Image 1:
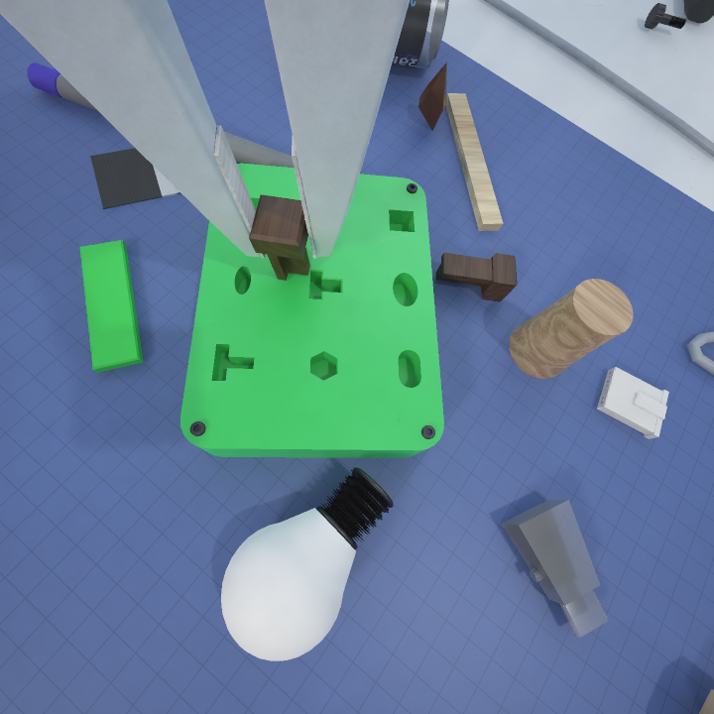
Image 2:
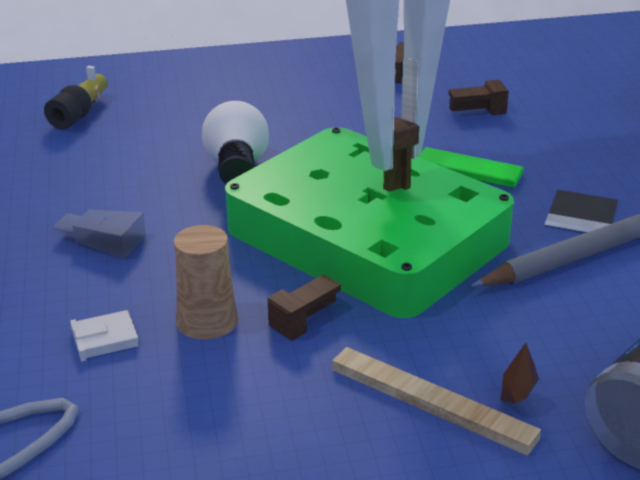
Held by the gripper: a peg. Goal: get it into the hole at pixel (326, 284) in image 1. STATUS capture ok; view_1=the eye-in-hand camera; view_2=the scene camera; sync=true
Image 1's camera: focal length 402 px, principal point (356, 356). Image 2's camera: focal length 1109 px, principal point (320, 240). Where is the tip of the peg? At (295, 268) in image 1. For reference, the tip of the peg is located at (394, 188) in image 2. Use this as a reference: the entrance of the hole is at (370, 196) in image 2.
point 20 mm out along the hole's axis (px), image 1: (329, 250)
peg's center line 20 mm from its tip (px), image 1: (285, 237)
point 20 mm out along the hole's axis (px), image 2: (371, 156)
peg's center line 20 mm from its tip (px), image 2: (395, 145)
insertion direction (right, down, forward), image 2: [0.01, 0.83, 0.55]
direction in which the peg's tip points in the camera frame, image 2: [0.00, 0.91, 0.42]
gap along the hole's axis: 1 mm
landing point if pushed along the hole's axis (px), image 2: (394, 190)
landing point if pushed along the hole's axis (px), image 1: (295, 270)

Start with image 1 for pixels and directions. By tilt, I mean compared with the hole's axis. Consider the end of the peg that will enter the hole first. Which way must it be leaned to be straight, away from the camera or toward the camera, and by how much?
Toward the camera, 6°

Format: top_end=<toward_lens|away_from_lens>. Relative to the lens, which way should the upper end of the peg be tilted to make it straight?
top_end=away_from_lens

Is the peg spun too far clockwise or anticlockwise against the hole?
clockwise

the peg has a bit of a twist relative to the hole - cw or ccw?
cw

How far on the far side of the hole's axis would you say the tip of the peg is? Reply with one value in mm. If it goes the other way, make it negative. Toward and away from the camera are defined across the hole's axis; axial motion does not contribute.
+5

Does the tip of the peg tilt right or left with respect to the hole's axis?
right

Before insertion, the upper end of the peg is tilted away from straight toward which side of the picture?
Left
